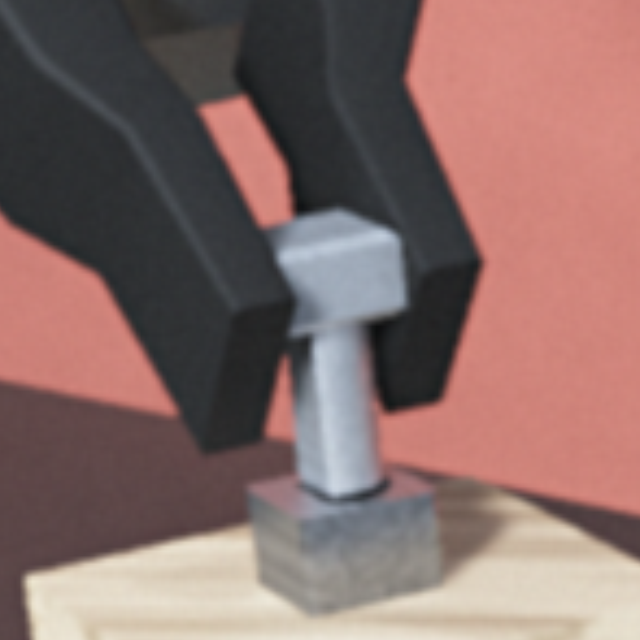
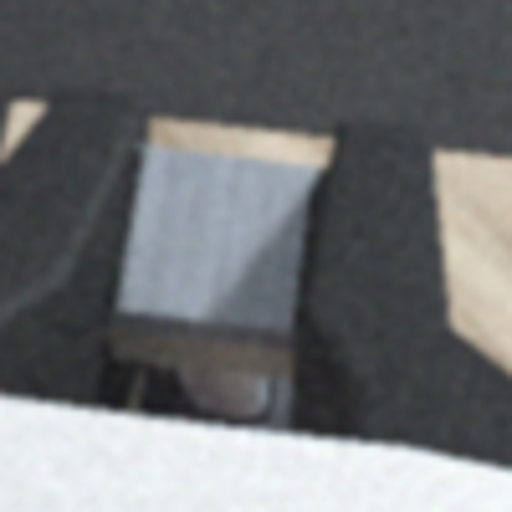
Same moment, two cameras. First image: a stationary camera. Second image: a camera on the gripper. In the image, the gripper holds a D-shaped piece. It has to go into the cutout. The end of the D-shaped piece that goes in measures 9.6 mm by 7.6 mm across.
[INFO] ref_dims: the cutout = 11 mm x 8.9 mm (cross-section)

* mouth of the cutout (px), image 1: (340, 488)
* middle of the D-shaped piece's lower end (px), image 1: (339, 486)
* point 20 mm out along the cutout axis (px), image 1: (320, 303)
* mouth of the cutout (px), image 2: (237, 364)
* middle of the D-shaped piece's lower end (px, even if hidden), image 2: (236, 365)
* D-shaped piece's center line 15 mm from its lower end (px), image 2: (226, 303)
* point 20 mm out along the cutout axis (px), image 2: (222, 278)
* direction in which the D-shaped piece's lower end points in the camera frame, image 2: [-0.14, 0.49, 0.86]
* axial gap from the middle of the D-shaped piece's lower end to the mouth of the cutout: 0 mm
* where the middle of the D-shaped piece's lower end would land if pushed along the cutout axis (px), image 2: (236, 365)
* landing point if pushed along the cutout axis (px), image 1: (339, 487)
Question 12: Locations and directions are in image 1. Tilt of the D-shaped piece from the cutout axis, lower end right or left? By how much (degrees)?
0°
